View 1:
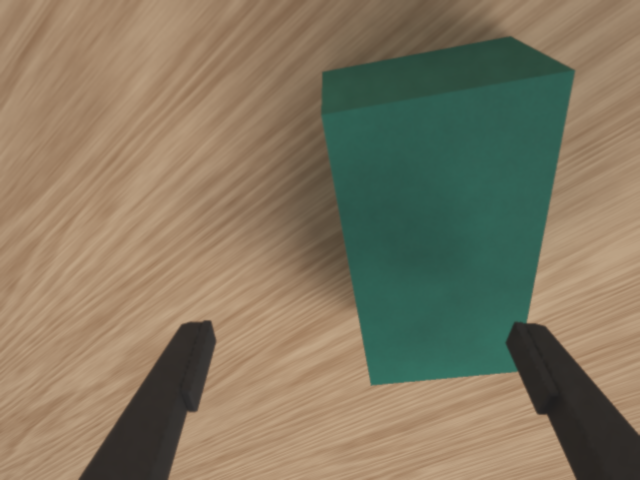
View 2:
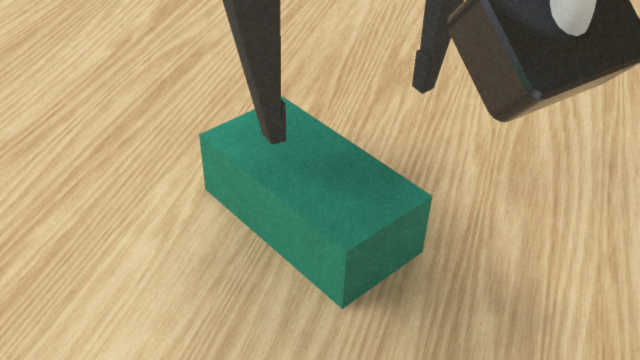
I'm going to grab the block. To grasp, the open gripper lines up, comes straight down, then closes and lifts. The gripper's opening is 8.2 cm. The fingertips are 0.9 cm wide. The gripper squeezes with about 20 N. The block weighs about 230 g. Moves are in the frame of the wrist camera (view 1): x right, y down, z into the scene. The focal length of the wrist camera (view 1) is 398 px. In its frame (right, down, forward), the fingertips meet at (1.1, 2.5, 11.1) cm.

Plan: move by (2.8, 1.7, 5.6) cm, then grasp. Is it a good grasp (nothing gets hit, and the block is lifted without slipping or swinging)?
Yes.

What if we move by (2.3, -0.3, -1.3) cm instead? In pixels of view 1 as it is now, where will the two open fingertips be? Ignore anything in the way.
(292, 328) and (627, 330)
